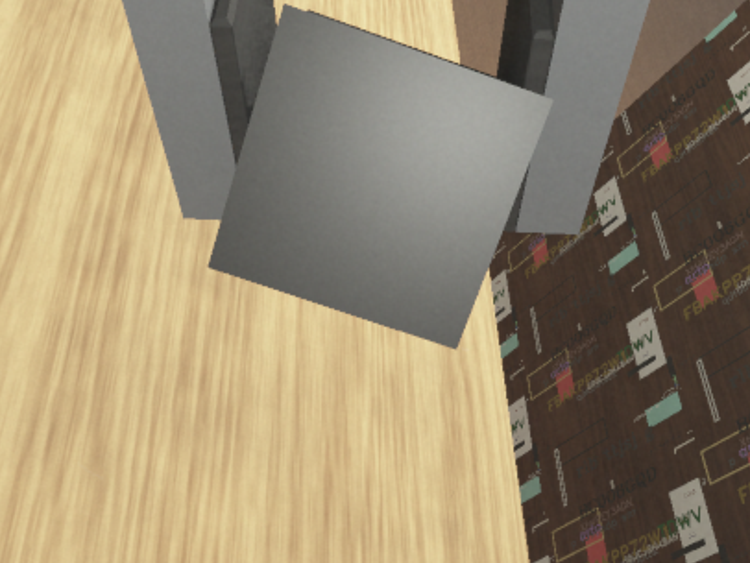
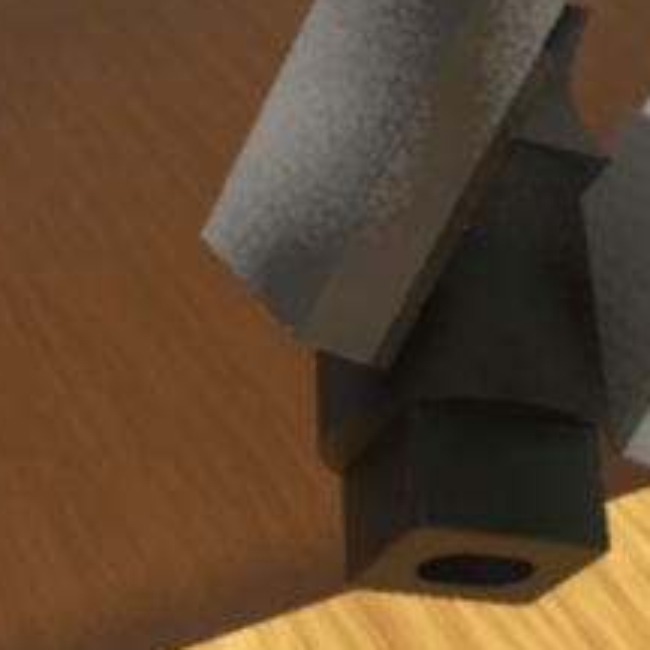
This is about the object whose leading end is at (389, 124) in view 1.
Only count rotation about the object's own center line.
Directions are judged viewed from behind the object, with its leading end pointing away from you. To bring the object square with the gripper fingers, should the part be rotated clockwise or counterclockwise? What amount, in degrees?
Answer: 17° counterclockwise

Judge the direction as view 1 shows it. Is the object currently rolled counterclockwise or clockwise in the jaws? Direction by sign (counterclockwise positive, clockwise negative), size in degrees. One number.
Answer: -17

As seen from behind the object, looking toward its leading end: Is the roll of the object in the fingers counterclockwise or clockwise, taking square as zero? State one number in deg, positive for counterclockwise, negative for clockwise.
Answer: -17

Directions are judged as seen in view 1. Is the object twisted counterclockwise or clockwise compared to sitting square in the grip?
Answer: Clockwise
